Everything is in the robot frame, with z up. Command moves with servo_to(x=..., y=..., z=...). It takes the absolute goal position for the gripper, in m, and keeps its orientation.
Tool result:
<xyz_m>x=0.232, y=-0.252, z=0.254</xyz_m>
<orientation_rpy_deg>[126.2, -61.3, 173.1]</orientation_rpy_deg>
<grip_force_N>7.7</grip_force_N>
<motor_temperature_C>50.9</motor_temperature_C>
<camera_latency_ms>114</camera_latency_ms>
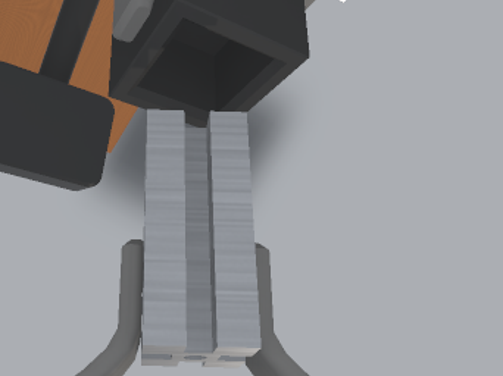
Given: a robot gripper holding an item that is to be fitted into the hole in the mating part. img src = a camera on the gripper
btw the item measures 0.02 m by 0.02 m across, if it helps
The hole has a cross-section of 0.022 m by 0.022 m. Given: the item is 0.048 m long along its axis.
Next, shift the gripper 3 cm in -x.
servo_to(x=0.202, y=-0.252, z=0.254)
